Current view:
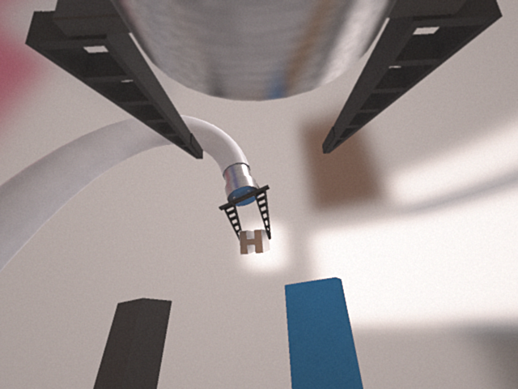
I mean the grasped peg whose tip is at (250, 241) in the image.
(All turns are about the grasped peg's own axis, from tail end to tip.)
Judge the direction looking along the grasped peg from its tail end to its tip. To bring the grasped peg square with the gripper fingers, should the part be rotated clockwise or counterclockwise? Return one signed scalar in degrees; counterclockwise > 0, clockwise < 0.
-18

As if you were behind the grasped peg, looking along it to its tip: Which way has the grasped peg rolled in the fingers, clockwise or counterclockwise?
Counterclockwise

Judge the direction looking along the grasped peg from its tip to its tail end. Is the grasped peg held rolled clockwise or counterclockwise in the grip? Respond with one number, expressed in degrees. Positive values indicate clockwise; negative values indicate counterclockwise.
18
